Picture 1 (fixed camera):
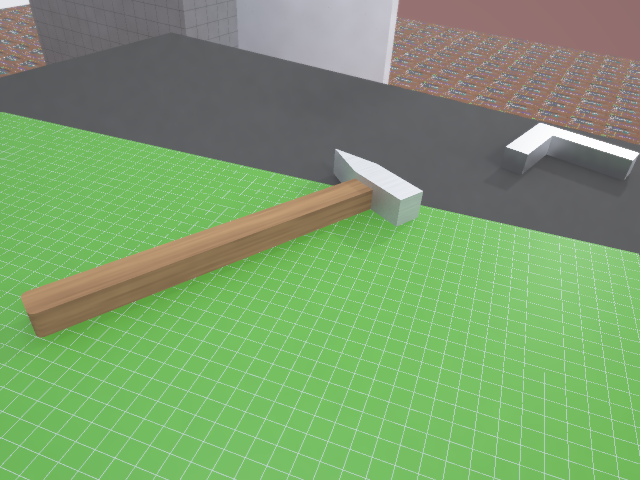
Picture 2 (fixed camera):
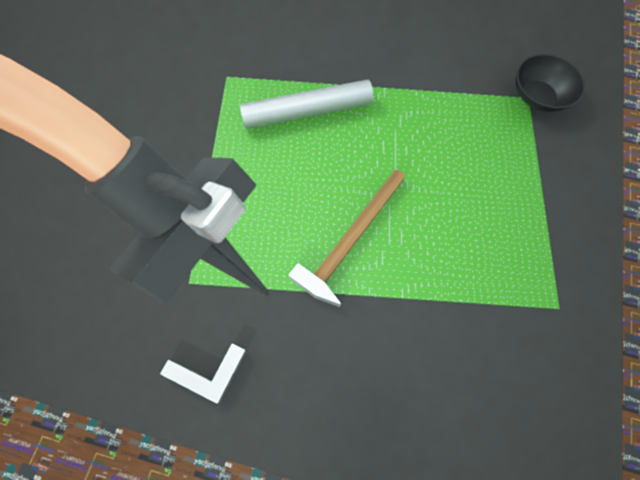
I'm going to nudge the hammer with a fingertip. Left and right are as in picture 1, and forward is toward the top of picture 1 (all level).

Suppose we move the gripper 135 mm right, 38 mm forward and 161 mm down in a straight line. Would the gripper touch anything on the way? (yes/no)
yes
